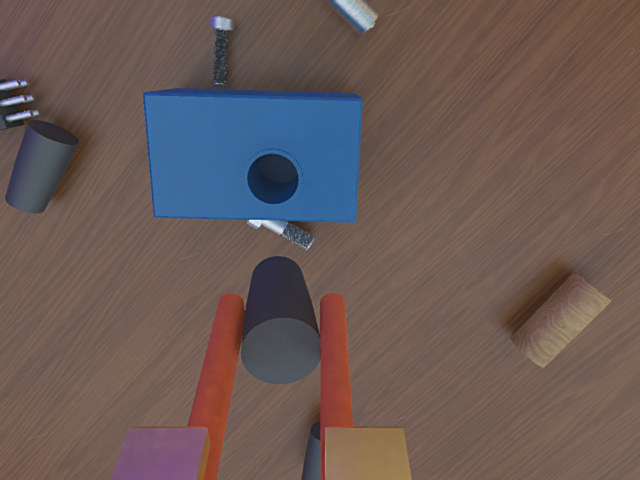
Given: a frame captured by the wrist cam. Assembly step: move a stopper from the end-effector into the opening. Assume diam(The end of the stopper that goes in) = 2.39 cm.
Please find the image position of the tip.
(277, 278)

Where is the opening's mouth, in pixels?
(272, 179)

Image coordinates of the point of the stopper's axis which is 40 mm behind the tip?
(281, 340)

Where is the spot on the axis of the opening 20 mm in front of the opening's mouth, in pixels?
(268, 189)

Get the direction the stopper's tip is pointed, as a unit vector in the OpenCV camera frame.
[-0.11, -0.41, 0.90]

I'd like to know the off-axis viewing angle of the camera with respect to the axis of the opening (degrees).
13.5°

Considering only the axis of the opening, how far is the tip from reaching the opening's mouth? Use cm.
Can't tell exactly when looking along the axis: about 4.20 to 6.50 cm. A side view would settle it.

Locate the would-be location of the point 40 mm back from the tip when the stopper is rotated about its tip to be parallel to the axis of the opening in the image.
(267, 330)

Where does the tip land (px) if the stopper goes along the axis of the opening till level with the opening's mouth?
(285, 239)

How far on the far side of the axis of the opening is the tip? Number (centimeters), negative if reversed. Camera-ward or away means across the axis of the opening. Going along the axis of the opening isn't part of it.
2.73

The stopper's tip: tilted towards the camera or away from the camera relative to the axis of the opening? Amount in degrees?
towards, 3.5°

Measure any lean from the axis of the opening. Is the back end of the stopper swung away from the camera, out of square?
Yes

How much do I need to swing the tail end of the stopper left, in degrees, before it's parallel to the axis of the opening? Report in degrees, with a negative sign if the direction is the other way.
7.5

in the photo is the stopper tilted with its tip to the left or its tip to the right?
left
